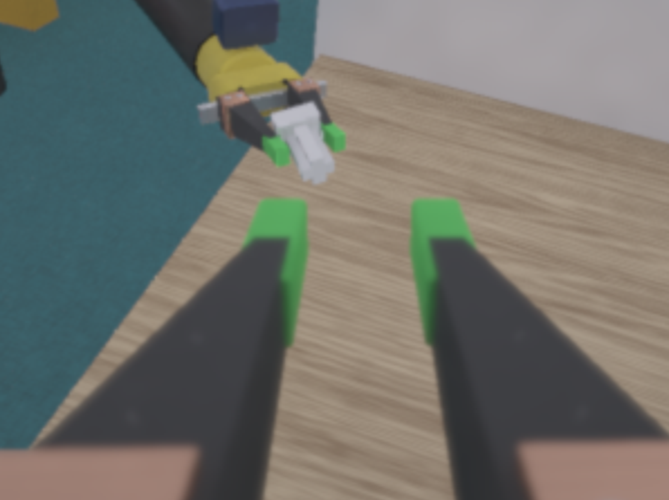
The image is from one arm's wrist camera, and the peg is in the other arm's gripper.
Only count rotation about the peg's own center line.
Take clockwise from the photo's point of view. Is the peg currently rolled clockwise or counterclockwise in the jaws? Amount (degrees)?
Counterclockwise, 9°
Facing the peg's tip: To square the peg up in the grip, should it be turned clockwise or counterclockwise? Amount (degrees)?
Clockwise, 9°
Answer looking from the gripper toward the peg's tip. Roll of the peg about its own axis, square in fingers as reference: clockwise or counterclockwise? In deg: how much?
Clockwise, 9°
